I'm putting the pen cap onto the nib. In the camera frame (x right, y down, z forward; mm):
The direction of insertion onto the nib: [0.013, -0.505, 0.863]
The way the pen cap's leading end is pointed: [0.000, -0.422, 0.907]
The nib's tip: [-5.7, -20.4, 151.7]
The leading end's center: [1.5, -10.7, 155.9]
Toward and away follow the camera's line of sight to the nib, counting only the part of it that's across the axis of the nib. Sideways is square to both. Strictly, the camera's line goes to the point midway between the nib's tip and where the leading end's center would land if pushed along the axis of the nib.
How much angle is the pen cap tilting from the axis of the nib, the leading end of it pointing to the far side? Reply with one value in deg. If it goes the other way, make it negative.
5

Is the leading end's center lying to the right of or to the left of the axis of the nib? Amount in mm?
Right, 7.8 mm

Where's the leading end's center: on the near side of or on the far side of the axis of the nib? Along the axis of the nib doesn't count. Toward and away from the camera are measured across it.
Far side
